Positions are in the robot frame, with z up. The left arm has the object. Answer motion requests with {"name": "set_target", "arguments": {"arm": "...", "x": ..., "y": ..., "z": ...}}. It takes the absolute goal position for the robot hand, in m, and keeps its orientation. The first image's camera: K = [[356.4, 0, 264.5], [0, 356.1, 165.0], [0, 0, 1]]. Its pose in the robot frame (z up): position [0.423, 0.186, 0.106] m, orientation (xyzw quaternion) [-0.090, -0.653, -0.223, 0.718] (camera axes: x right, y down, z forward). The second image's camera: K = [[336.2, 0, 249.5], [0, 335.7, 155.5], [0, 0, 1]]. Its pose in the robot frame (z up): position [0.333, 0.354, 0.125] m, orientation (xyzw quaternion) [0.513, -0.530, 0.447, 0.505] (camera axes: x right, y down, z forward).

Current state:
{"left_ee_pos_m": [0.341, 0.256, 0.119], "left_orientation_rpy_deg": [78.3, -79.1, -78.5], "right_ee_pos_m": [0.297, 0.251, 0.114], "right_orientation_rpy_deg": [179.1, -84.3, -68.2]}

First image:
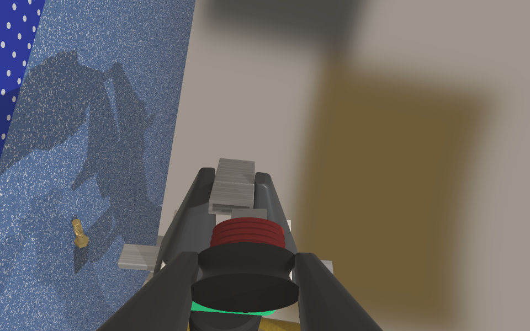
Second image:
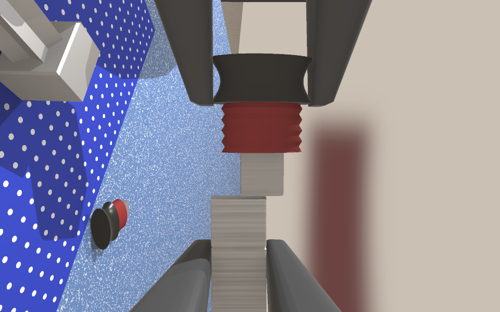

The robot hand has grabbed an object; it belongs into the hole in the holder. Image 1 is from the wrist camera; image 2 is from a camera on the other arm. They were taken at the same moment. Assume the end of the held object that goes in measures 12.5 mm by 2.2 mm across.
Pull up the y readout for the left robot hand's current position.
0.256
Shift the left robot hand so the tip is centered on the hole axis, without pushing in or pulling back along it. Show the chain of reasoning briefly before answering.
Now at [0.341, 0.256, 0.119]
Move by [0.000, 0.001, -0.007]
x: 0.341 + 0.000 = 0.341
y: 0.256 + 0.001 = 0.257
z: 0.119 - 0.007 = 0.112
=> {"name": "set_target", "arguments": {"arm": "left", "x": 0.341, "y": 0.257, "z": 0.112}}
